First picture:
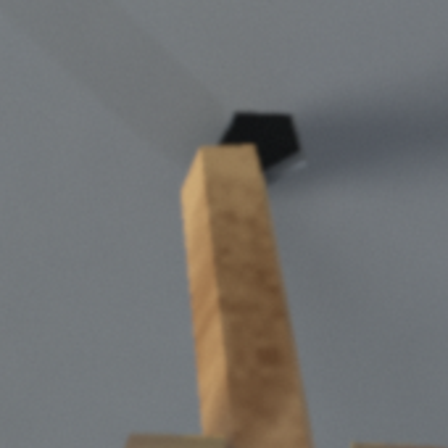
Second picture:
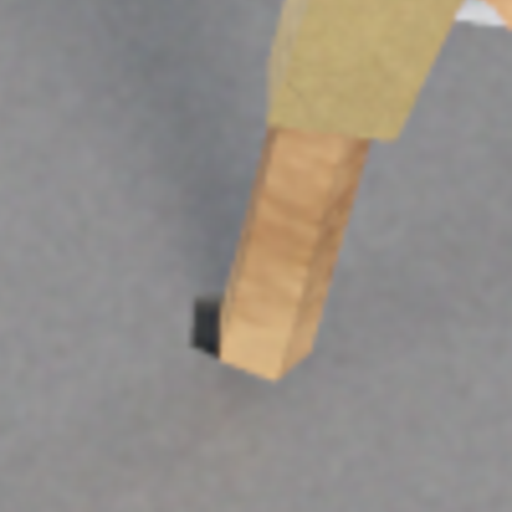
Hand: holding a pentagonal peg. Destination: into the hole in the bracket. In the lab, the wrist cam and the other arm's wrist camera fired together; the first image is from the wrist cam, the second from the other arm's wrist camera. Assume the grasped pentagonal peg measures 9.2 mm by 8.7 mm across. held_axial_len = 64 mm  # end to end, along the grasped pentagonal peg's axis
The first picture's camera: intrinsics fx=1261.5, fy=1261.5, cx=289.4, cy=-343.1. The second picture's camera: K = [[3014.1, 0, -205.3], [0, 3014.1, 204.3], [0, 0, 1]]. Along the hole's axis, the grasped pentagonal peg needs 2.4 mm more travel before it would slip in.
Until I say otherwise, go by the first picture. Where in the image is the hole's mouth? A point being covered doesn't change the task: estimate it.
(260, 148)
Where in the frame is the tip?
(225, 177)
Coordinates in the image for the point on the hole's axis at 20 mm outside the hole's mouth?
(270, 286)
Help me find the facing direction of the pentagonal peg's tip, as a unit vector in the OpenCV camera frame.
[-0.14, -0.27, 0.95]
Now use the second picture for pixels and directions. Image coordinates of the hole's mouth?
(236, 327)
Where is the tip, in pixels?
(260, 344)
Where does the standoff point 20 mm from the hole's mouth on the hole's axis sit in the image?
(276, 188)
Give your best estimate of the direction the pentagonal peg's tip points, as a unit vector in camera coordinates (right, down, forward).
[-0.08, 0.72, 0.69]
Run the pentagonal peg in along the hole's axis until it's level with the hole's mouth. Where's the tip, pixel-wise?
(255, 360)
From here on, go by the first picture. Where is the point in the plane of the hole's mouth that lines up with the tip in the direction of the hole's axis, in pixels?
(224, 162)
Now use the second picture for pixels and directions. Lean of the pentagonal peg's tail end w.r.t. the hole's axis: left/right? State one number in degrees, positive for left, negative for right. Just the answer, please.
1
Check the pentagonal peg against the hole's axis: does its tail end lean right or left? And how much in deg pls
left, 1°
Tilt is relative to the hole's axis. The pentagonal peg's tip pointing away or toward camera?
toward
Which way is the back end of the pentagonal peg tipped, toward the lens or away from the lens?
Away from the lens
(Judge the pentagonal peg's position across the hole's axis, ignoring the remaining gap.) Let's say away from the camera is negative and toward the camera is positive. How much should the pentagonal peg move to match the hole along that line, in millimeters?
-3.3 mm
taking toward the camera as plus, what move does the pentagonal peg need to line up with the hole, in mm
-3.3 mm
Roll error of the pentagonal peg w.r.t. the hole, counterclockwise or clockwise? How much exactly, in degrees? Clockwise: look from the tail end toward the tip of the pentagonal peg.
counterclockwise, 2°
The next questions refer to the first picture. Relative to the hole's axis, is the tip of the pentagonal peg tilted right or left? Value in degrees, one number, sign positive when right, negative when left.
-4
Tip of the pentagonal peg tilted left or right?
Left
